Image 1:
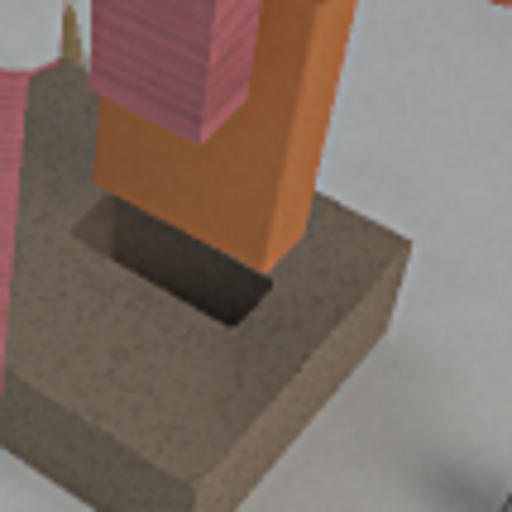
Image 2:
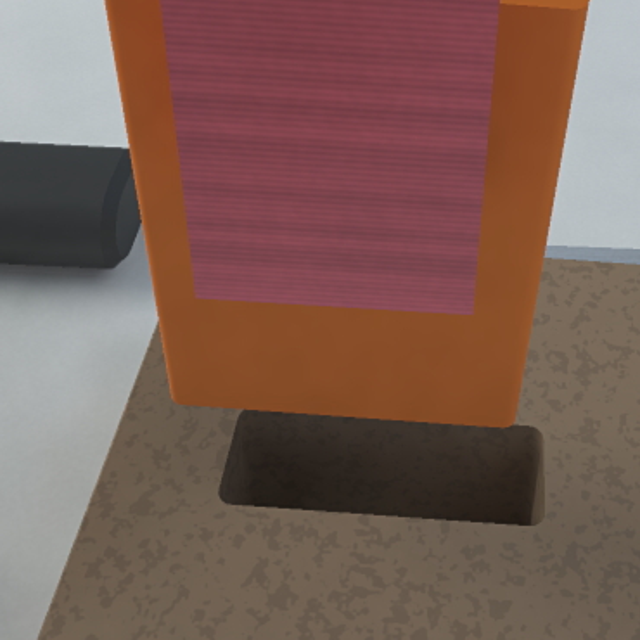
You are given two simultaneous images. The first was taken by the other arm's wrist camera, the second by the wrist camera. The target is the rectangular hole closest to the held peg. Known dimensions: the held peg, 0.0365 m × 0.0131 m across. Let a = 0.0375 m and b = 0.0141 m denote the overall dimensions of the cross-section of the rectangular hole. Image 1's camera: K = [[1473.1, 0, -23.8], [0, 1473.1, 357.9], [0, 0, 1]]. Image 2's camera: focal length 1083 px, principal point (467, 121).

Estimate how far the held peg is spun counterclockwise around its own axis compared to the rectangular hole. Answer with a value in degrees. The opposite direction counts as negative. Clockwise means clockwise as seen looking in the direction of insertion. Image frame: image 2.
0.9
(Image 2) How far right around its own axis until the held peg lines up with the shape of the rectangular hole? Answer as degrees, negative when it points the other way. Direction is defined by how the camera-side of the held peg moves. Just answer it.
-0.9
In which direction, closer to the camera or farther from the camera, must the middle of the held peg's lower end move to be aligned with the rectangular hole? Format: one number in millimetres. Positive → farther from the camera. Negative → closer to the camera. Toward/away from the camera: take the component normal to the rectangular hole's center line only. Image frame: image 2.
-0.4
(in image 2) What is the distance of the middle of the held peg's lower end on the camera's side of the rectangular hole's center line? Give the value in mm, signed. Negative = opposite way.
-0.4
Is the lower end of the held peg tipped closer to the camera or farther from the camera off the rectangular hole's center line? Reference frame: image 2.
farther
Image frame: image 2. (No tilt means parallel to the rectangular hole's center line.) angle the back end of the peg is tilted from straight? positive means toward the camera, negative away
+5.0°
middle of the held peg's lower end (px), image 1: (196, 206)
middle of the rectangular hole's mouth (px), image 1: (169, 257)
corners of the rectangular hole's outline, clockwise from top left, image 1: (65, 233), (111, 190), (277, 283), (233, 331)
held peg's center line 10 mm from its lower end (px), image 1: (203, 162)
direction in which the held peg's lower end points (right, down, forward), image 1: [0.00, 0.66, 0.75]
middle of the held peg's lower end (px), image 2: (349, 365)
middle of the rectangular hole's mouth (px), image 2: (386, 463)
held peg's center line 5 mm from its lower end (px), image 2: (350, 336)
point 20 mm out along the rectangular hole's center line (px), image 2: (389, 346)
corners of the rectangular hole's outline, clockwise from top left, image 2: (241, 405), (543, 426), (545, 527), (214, 503)
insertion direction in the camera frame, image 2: [-0.06, 0.81, 0.58]
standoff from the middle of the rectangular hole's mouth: 16.6 mm
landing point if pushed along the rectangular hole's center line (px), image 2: (350, 461)
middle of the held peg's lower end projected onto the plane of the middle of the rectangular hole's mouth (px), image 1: (189, 268)
